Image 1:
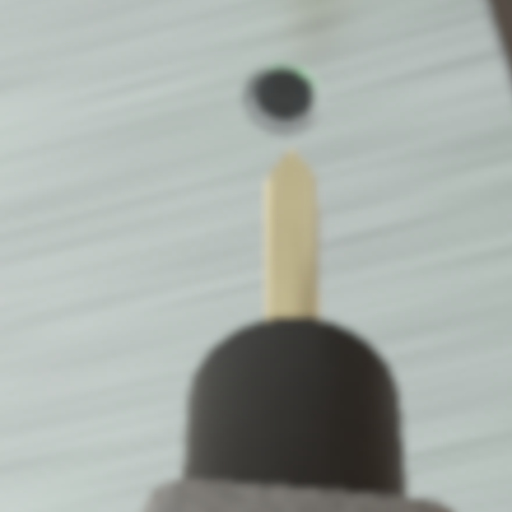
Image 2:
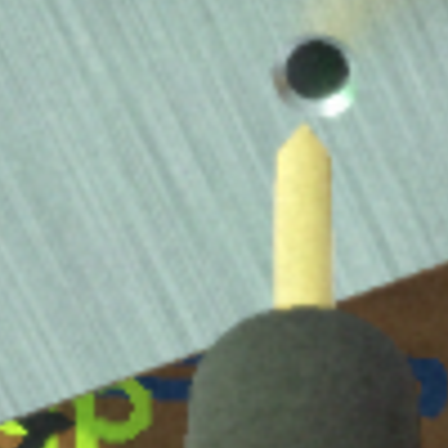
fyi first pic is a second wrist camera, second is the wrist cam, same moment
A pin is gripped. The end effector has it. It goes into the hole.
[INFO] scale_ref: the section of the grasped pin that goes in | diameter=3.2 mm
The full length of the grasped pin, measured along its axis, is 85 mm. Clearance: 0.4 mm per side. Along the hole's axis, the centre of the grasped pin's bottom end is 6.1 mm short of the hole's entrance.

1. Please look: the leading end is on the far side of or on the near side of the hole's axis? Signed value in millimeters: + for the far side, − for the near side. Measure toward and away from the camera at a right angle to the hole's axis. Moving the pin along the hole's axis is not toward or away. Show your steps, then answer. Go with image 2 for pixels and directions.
Image 2: leading end at [304, 127], hole at [315, 75]
Image 1: leading end at [291, 151], hole at [283, 100]
Let g be the gap along the axis, d the offset away from image 2's camera, and s the offset to the right in image 2
s ≈ 0.2 mm
In image 2 it looks 3.1 mm out along the axis: 0.36 g + 0.93 d = 3.1
In image 1 it looks 3.1 mm out along the axis: 0.5 g + 0.18 d - 0.85 s = 3.1
Solving: g = 6.2 mm, d = 0.9 mm
Answer: 0.9
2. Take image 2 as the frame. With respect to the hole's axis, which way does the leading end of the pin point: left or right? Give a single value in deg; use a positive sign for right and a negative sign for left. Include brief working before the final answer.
Leading end at [304, 127]
30 mm back along its center line: [304, 385]
If it were straight, that would be at [242, 346]
The difference has a component of 70.1 px right
At about 19.87 px/mm, that's 70.1 / 19.87 = 3.5 mm
Its rear end leans asin(3.5 / 30) = 7° that way, so its leading end points left
Answer: -7
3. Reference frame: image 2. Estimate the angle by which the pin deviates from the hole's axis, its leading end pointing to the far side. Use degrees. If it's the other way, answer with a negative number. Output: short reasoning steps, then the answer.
If it were straight, the pin would be seen about 22° from end-on
It's seen about 25° from end-on
Its rear end leans 25 - 22 = 3° to the far side, so its leading end points to the near side
Answer: -3
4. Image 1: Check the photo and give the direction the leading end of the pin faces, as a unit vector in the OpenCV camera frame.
[0.00, -0.54, 0.84]
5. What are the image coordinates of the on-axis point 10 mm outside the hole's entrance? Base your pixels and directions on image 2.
[298, 136]
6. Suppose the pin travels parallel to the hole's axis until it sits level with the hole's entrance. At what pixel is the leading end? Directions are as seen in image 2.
[314, 90]
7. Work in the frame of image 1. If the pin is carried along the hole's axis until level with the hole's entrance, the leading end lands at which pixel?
[298, 102]
